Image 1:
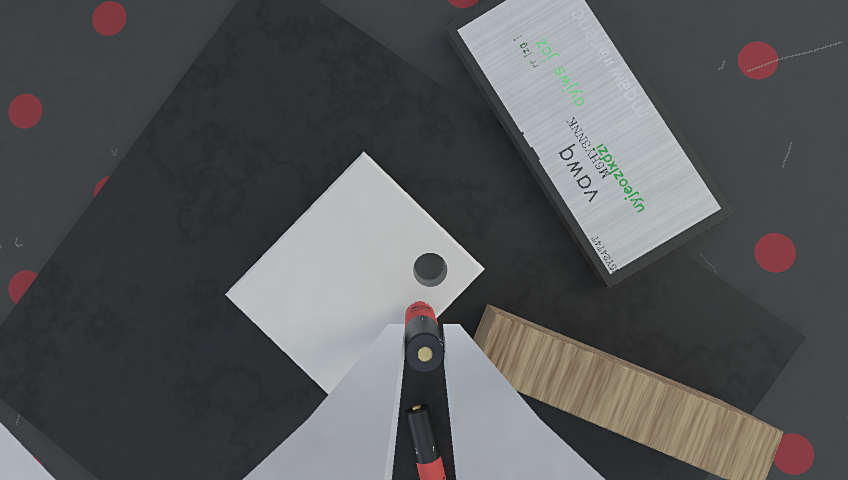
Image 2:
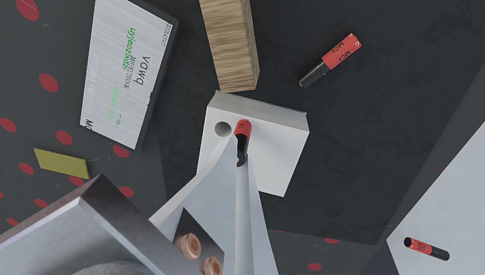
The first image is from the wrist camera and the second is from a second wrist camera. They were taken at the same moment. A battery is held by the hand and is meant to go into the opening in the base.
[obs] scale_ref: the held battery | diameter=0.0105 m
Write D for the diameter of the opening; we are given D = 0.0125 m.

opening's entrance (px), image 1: x=430, y=269
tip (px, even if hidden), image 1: x=419, y=315
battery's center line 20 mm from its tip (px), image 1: x=421, y=329
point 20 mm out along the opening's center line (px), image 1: x=431, y=274
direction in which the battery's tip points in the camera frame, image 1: [-0.04, -0.04, 1.00]
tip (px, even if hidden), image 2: x=244, y=126
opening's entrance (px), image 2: x=223, y=129
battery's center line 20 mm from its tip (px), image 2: x=240, y=138
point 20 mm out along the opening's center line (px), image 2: x=217, y=143
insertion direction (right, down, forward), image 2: [0.12, -0.48, 0.87]
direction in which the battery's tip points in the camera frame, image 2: [0.11, -0.43, 0.89]
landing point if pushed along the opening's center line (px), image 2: x=244, y=124
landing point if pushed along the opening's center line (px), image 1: x=419, y=314

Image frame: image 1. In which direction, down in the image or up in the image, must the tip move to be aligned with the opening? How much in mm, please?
up, 16 mm

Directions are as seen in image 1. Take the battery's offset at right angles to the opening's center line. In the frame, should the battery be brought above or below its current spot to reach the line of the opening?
Above

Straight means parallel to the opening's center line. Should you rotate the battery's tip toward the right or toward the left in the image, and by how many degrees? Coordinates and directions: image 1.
Toward the right, 2.1°

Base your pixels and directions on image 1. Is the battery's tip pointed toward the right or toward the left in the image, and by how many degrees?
Toward the left, 2.1°

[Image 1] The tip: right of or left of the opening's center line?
left

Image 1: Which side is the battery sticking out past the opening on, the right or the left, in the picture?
left

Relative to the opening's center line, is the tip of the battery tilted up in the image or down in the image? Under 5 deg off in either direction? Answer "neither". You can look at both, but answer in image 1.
neither

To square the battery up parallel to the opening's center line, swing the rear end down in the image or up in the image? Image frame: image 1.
up
